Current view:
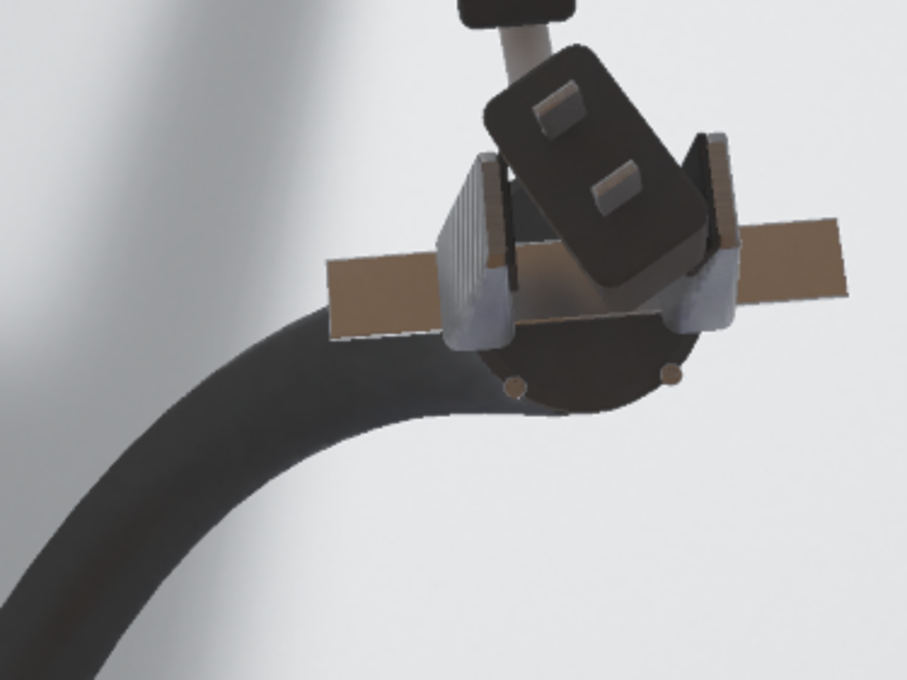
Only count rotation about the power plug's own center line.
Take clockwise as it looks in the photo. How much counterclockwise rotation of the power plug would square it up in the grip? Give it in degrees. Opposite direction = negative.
-30
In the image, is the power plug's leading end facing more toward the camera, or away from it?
Toward
